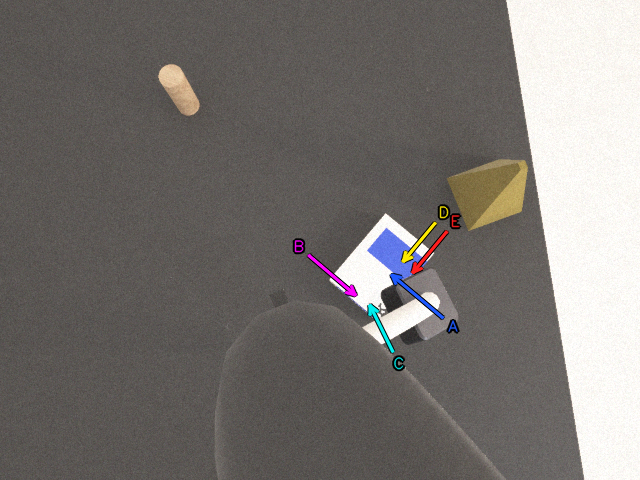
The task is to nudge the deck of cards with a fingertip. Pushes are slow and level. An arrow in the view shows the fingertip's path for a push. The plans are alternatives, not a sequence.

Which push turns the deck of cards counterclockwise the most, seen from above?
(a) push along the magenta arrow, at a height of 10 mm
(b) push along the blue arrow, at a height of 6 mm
(a)
